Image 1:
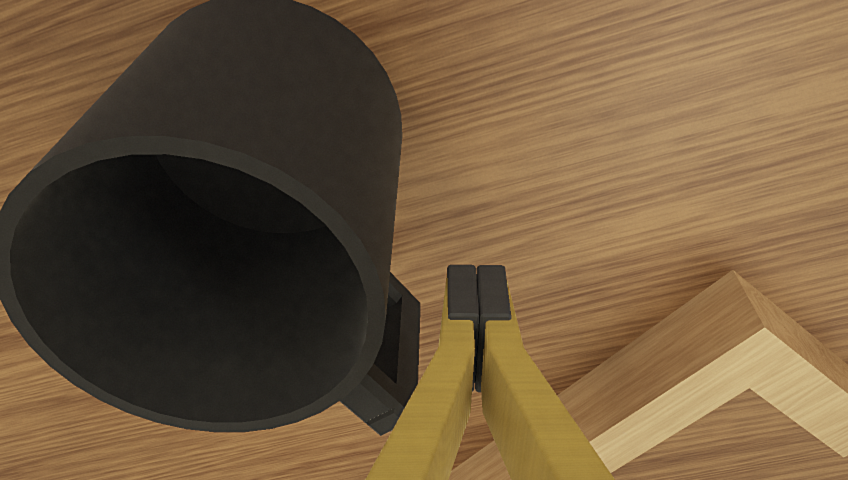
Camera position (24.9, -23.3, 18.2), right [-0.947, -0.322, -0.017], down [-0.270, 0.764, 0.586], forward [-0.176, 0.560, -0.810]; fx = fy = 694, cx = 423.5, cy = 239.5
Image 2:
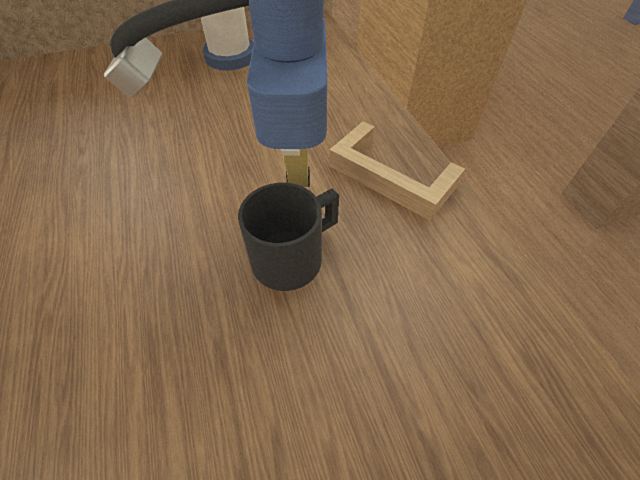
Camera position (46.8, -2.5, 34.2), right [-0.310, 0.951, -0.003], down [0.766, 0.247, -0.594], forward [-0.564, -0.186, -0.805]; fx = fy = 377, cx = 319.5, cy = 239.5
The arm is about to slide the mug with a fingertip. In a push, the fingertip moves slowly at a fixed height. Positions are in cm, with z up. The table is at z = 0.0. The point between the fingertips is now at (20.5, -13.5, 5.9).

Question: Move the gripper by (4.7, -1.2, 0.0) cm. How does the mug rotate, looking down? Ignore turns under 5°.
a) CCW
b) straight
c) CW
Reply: a

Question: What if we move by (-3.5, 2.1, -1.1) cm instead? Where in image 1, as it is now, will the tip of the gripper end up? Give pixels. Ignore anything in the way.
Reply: (565, 365)

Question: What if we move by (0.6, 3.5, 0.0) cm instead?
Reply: (405, 392)
